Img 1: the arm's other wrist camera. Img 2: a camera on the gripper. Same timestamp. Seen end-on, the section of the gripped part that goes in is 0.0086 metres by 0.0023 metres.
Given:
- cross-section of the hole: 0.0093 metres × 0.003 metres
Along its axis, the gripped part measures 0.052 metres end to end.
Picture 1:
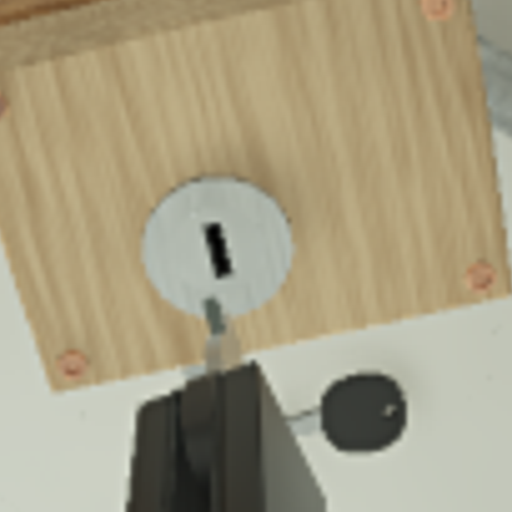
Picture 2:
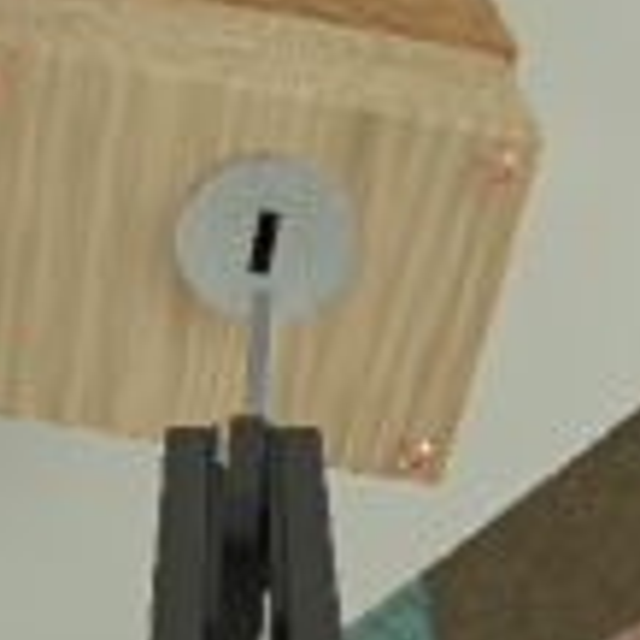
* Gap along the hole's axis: 0.0203 m
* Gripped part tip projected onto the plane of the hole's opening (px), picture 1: (219, 256)
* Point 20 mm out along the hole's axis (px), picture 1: (219, 307)
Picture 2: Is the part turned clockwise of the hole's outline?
No.
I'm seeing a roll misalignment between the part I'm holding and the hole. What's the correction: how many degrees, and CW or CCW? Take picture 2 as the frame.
11° CW
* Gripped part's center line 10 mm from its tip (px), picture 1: (223, 345)
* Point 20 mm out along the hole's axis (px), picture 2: (263, 315)
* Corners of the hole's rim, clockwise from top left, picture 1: (201, 225), (220, 221), (233, 275), (215, 279)
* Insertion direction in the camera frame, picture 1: [-0.01, -0.43, 0.90]
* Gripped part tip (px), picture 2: (264, 309)
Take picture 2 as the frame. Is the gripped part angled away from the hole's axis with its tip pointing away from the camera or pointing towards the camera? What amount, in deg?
2 degrees towards
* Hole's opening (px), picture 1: (217, 250)
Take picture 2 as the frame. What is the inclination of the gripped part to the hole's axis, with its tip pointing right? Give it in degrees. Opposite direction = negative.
+2
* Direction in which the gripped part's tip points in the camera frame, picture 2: [0.07, -0.51, 0.86]
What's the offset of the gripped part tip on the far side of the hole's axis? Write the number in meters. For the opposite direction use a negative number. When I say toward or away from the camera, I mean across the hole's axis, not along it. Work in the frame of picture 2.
-0.0010
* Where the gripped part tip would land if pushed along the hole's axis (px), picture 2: (265, 236)
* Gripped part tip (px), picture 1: (221, 314)
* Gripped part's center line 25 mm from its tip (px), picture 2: (254, 432)
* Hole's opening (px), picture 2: (264, 243)
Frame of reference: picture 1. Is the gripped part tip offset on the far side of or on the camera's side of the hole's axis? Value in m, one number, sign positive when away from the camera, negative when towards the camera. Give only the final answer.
+0.0010
